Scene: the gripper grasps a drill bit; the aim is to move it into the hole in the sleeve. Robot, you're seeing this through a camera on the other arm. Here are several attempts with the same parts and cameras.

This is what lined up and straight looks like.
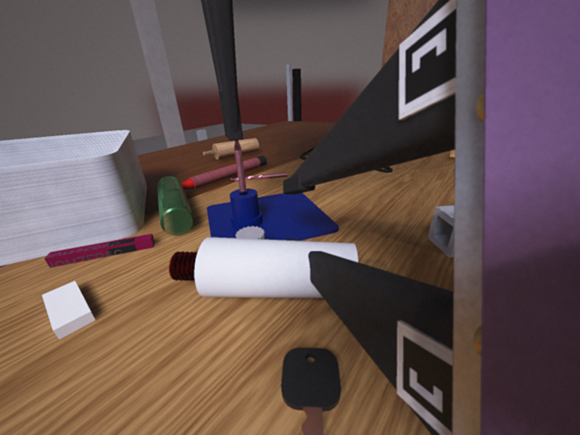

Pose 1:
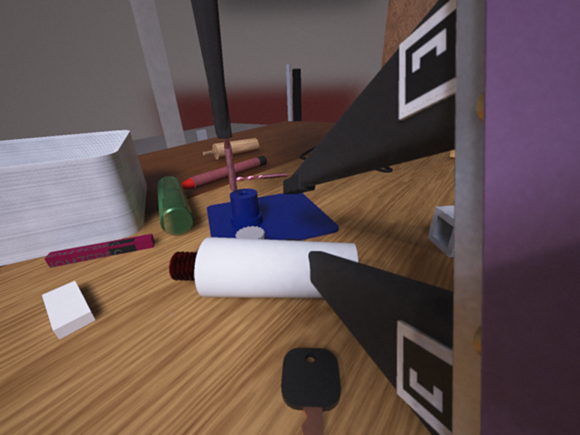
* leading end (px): (234, 189)
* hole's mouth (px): (243, 193)
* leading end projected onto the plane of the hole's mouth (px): (234, 193)

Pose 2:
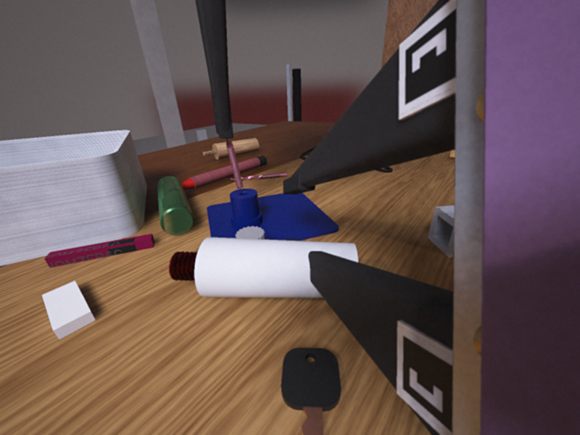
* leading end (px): (240, 187)
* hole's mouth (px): (243, 193)
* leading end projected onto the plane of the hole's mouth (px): (240, 190)

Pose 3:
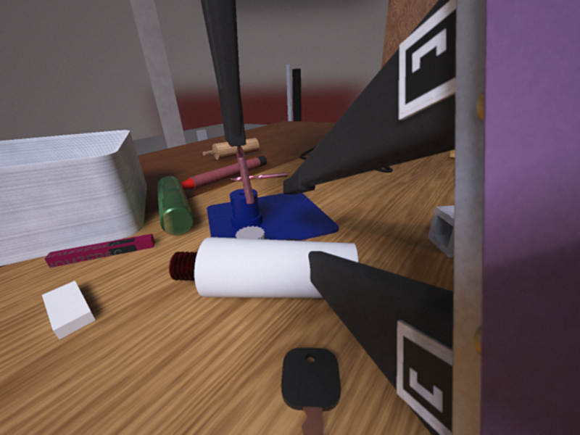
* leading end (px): (250, 202)
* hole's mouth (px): (243, 193)
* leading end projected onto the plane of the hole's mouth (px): (251, 207)

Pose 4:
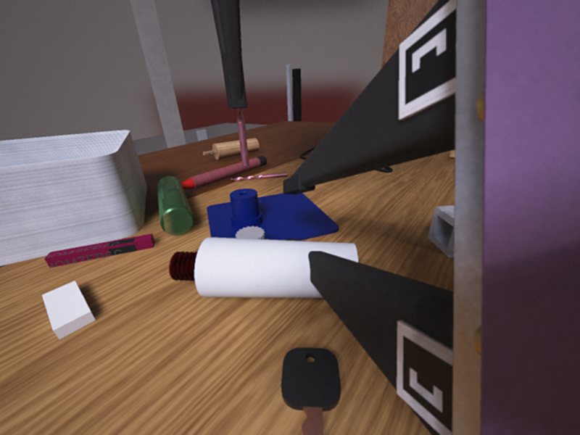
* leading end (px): (245, 165)
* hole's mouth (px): (243, 193)
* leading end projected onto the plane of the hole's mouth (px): (249, 192)

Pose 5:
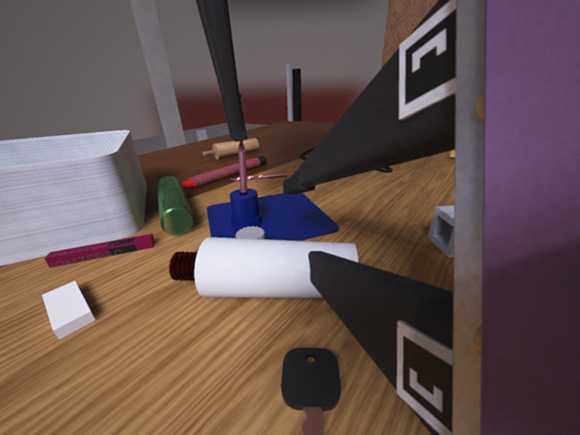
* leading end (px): (244, 192)
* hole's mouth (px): (243, 193)
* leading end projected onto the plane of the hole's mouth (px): (244, 192)

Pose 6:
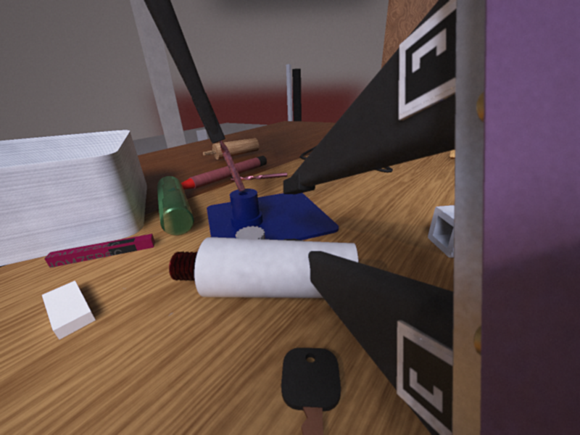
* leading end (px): (242, 190)
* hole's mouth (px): (243, 193)
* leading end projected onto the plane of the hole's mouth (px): (242, 192)

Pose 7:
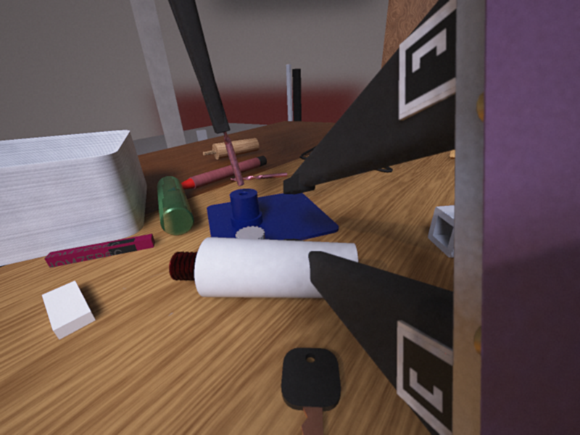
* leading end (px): (241, 184)
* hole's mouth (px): (243, 193)
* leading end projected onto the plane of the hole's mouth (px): (242, 192)
